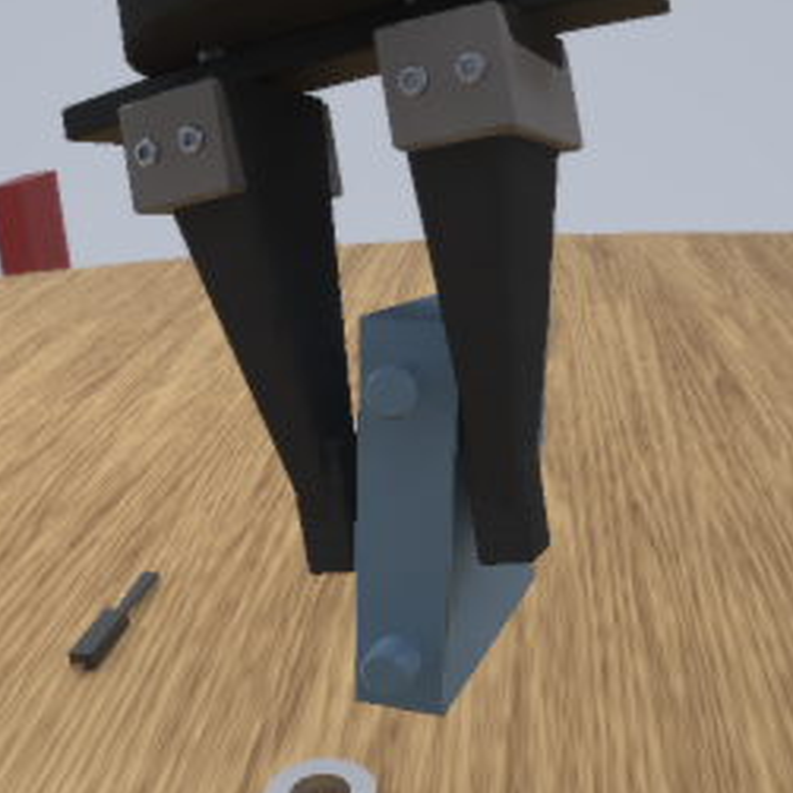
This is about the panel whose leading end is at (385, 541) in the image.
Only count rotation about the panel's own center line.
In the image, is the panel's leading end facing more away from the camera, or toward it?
Toward
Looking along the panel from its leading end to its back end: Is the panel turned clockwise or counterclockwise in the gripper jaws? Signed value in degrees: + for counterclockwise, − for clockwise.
-12.3
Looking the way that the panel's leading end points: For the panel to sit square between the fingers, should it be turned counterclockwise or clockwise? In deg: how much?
Clockwise, 12.3°
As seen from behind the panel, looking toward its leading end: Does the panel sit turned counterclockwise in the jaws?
Yes
